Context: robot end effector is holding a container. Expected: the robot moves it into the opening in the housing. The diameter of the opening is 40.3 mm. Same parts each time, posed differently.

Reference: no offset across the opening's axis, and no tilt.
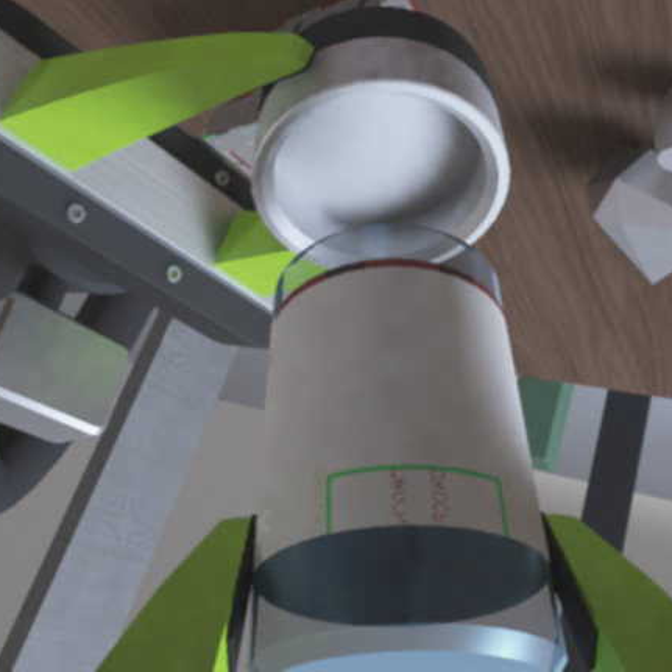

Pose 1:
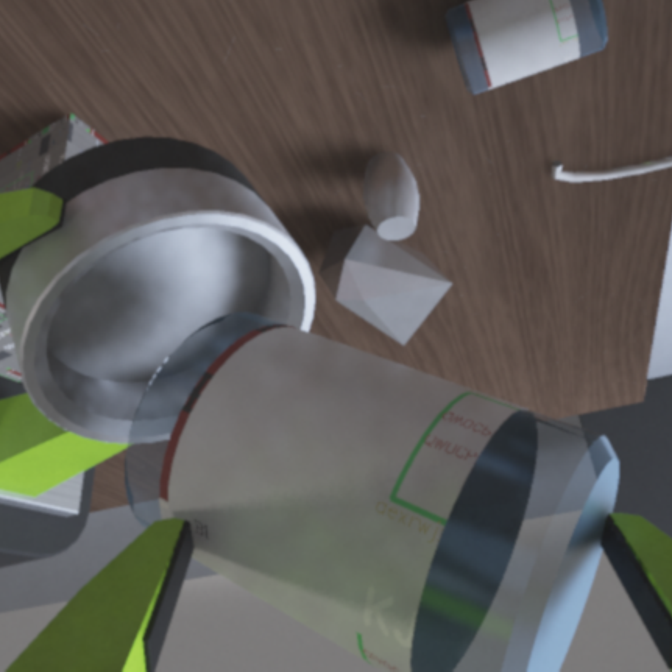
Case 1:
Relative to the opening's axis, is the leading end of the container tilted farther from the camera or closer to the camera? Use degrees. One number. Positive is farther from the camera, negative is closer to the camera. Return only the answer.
4.7

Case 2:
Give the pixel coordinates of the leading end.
(208, 420)

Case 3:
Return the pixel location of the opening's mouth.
(181, 339)

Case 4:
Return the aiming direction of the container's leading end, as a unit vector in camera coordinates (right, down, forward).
[-0.83, -0.26, 0.49]

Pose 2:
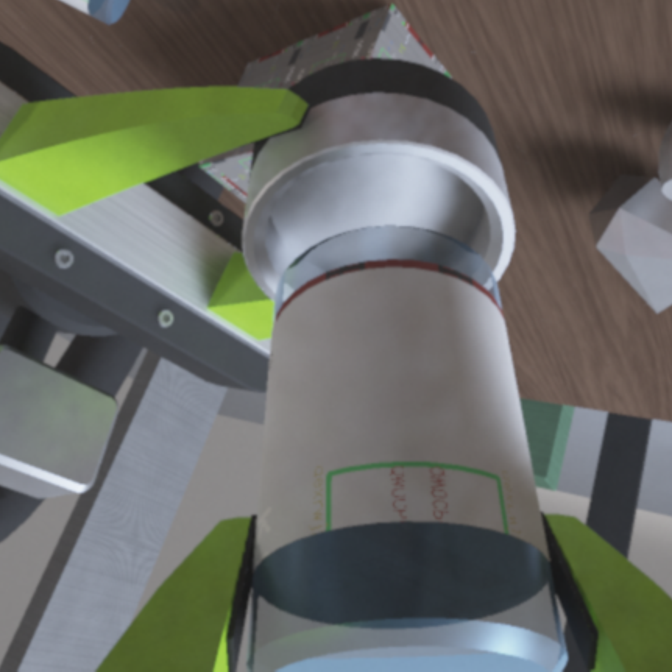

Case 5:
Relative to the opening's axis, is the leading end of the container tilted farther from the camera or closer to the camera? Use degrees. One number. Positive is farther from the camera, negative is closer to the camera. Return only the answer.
0.0

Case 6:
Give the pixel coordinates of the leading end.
(385, 297)

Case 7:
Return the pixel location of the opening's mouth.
(378, 252)

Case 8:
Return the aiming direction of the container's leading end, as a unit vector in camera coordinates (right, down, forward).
[-0.01, -0.76, 0.65]
